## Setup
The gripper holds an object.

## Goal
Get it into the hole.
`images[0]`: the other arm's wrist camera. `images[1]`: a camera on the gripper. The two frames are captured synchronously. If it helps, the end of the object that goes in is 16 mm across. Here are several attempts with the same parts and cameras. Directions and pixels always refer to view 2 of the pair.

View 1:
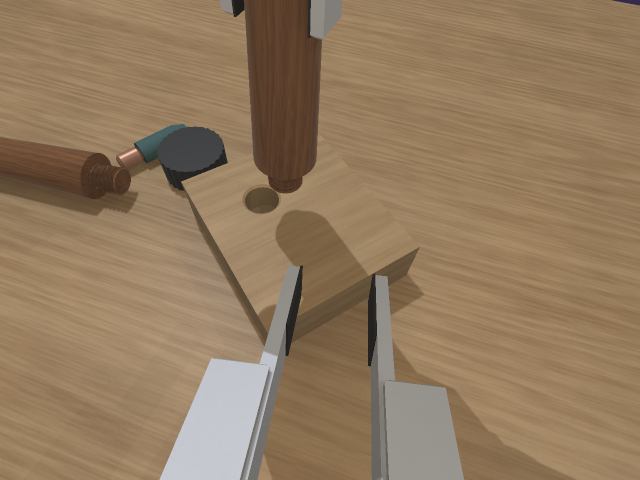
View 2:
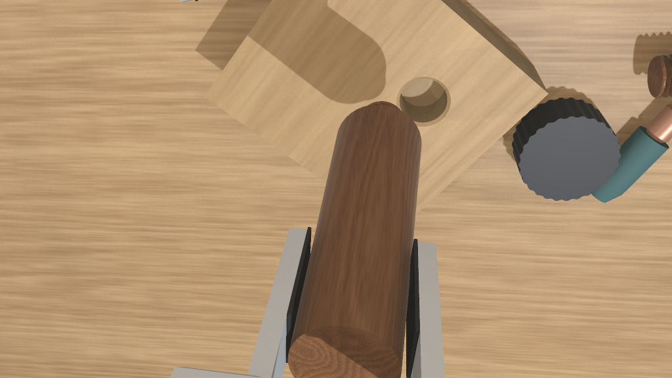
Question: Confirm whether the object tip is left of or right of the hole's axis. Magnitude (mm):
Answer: Left, 14.3 mm
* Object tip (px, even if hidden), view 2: [382, 121]

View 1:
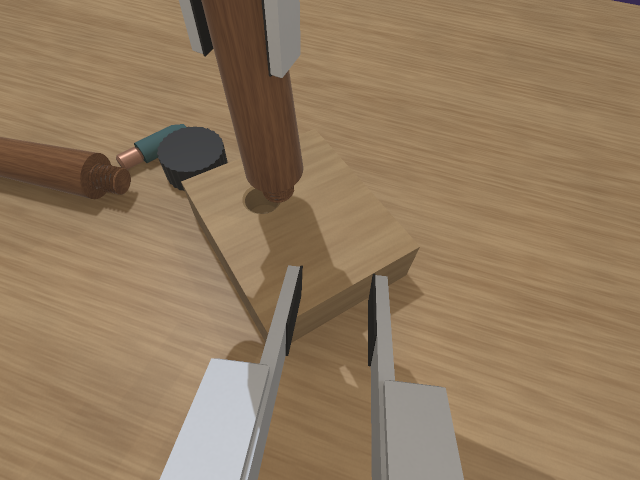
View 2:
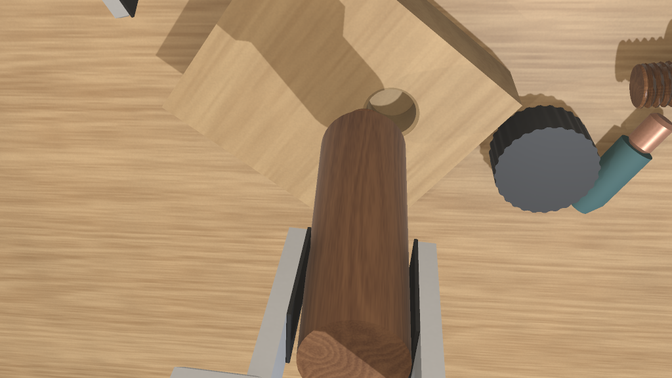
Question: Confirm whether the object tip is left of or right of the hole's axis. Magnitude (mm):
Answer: Left, 8.6 mm
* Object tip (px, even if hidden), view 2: [364, 129]

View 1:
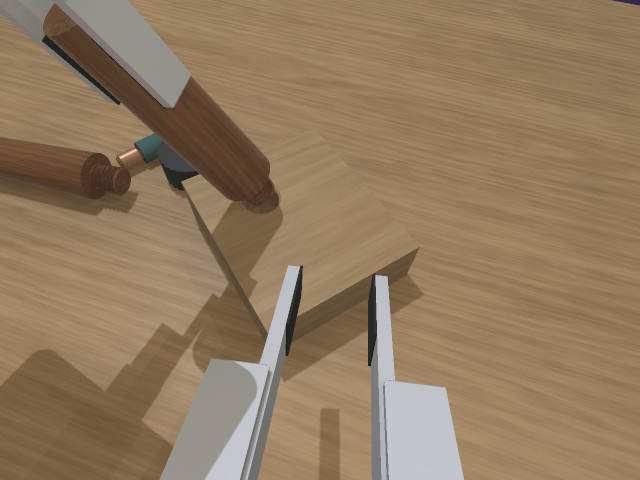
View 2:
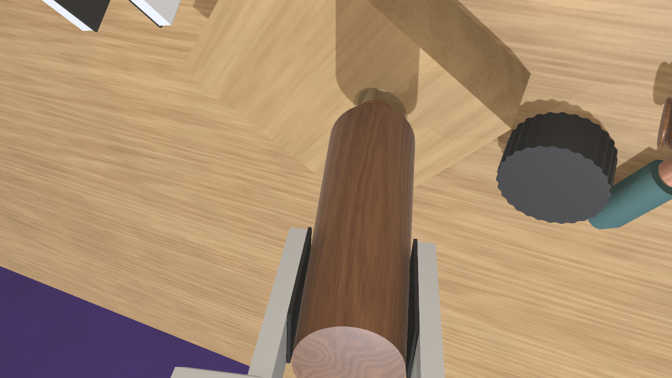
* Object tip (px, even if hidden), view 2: [374, 120]

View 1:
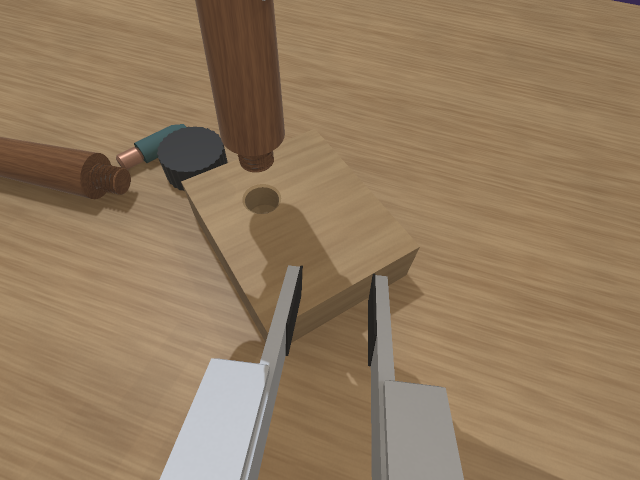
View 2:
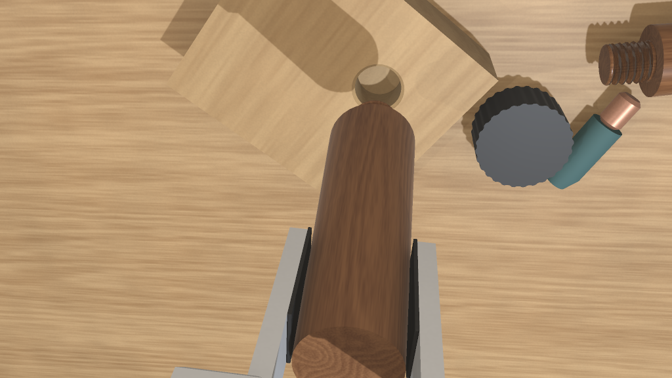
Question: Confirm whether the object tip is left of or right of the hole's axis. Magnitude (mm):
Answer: 0.0 mm
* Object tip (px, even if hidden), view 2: [374, 120]

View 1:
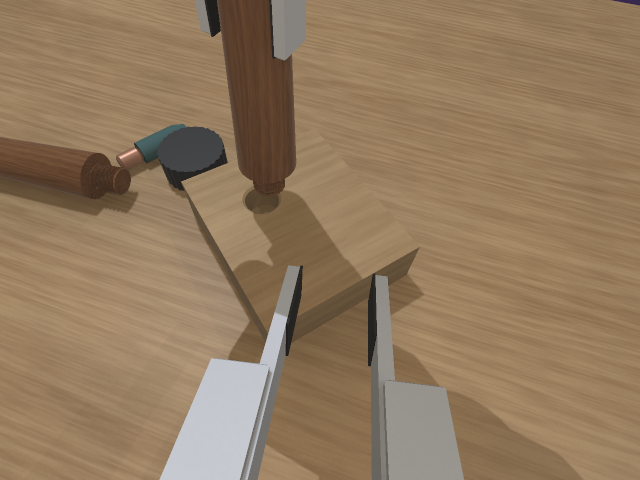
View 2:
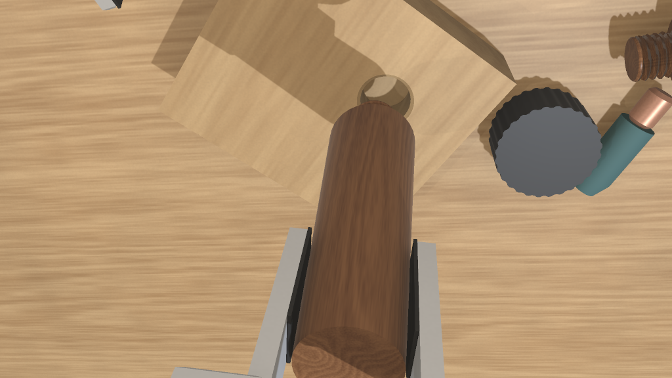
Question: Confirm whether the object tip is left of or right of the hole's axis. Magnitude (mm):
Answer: Left, 3.2 mm
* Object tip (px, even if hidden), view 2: [374, 120]

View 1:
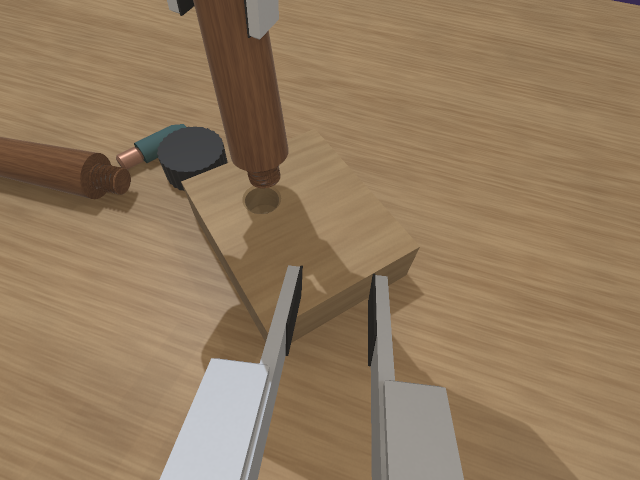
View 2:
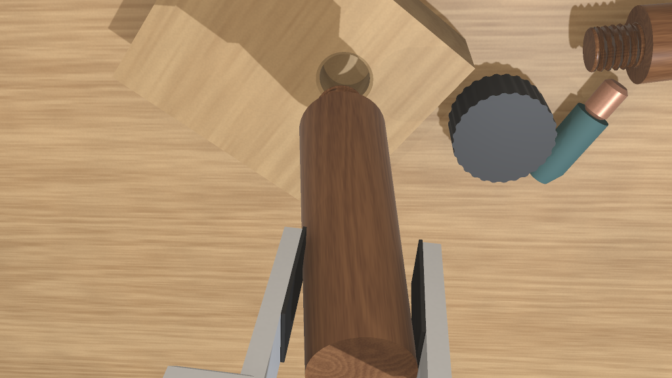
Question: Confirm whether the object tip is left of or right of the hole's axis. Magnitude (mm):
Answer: 0.0 mm
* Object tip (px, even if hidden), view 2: [340, 105]
